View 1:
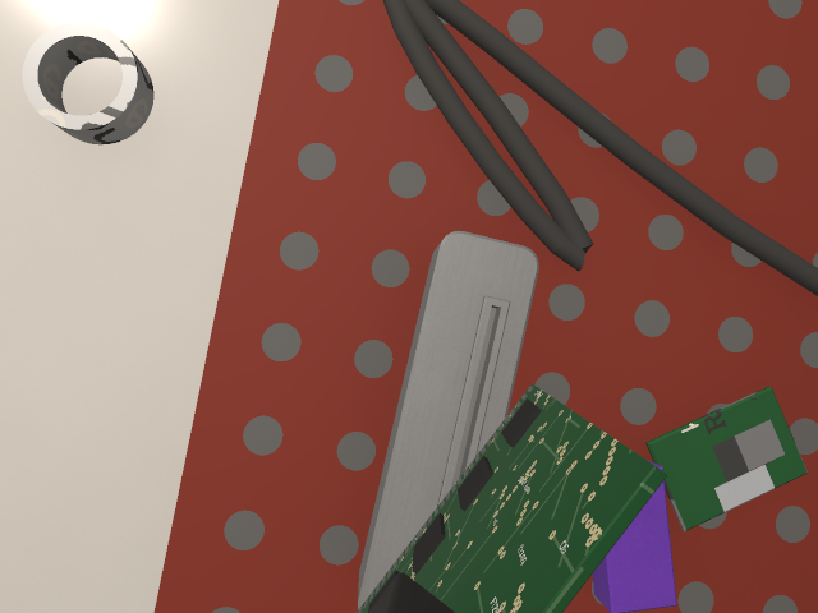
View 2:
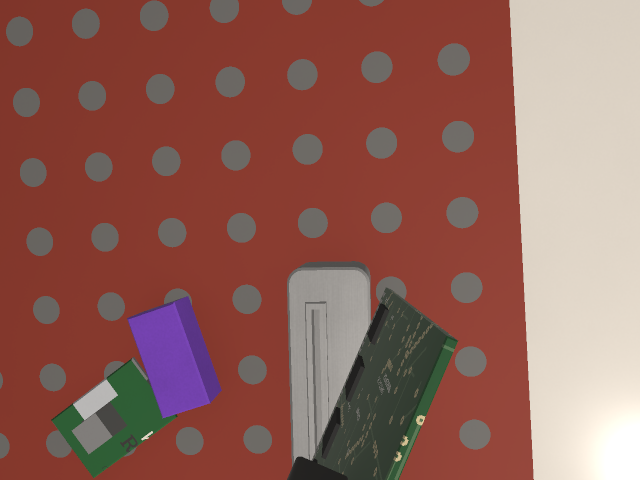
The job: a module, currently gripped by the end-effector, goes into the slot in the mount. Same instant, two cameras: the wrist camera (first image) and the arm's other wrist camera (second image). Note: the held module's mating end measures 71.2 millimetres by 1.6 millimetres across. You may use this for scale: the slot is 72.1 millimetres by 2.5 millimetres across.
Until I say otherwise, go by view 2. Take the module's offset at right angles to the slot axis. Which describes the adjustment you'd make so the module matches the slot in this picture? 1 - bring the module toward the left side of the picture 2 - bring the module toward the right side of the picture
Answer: 1

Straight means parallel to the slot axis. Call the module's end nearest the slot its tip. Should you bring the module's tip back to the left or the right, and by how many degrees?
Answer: The right, 4°

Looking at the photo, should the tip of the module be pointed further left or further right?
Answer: It should be pointed further right.

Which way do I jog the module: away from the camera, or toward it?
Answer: away

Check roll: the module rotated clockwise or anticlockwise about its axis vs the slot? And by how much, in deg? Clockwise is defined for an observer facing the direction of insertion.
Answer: 24 deg clockwise

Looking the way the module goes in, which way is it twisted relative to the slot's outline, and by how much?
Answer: Clockwise, 24°

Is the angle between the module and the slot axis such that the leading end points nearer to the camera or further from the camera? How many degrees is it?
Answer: 4 deg further
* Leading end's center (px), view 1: x=432, y=519
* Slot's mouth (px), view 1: x=465, y=445
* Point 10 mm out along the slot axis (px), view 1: x=472, y=452
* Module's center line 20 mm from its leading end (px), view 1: x=433, y=558
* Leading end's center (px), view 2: x=336, y=409
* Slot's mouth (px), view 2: x=318, y=420
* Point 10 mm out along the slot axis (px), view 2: x=314, y=434
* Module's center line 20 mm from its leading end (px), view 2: x=337, y=440
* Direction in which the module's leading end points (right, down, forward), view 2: [0.01, 0.01, 1.00]
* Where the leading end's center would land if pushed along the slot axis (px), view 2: x=342, y=379
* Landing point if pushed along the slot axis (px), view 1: x=422, y=491
